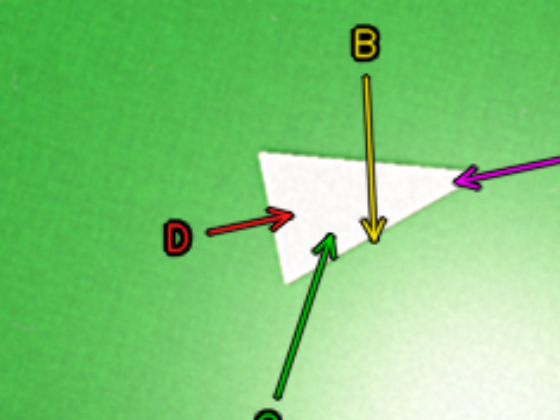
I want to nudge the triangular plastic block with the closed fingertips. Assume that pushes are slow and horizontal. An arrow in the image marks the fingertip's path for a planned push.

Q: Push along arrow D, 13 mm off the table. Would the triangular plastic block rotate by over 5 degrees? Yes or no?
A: No
